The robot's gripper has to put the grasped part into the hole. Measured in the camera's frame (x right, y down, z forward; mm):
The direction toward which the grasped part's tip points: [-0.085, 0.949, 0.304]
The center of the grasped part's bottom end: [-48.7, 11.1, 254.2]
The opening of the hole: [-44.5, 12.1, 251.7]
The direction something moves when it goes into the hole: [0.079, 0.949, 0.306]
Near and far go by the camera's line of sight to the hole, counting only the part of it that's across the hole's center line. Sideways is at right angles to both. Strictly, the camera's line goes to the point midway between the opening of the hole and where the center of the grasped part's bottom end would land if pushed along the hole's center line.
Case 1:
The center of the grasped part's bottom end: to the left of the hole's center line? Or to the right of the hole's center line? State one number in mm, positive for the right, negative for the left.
-3.6
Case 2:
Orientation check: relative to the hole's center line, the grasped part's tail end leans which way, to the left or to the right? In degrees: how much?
9° right
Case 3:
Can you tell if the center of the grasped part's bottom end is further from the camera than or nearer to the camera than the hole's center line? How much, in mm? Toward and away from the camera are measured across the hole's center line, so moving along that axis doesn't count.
3.6 mm further
